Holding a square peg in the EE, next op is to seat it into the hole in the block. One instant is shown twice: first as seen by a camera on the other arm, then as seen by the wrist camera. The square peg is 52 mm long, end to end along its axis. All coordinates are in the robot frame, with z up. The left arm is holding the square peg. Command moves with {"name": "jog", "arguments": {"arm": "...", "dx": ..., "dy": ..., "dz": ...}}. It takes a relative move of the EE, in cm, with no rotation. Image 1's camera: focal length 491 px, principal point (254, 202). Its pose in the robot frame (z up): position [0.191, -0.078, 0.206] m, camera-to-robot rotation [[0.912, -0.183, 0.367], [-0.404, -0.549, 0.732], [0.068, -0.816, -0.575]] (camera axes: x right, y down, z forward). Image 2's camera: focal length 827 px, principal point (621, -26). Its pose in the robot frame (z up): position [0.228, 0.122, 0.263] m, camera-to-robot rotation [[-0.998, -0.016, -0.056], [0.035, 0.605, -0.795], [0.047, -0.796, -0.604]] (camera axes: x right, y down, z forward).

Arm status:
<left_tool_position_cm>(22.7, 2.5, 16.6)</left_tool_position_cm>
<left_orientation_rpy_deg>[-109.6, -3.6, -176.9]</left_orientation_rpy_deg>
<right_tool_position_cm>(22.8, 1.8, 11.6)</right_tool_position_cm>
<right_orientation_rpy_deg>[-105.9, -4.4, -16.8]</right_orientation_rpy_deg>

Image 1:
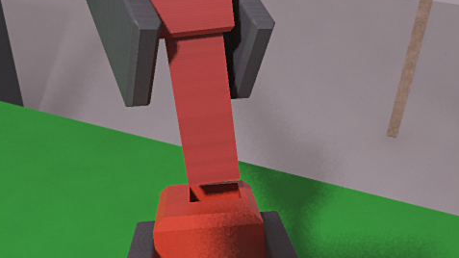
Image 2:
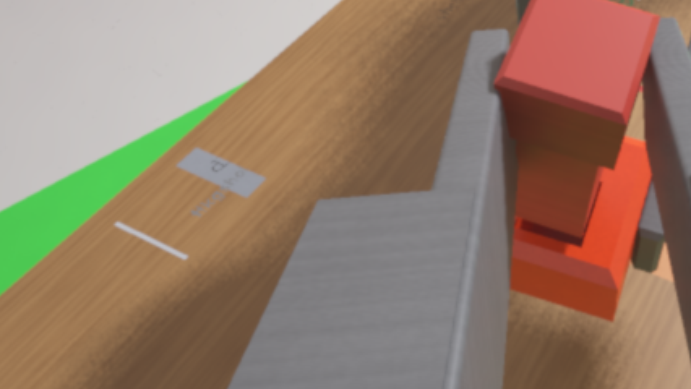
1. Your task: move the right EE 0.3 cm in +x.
{"name": "jog", "arguments": {"arm": "right", "dx": 0.3, "dy": 0.0, "dz": 0.0}}
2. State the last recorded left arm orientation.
[-109.6, -3.6, -176.9]
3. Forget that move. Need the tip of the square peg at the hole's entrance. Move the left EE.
{"name": "jog", "arguments": {"arm": "left", "dx": 0.0, "dy": -0.1, "dz": -0.5}}
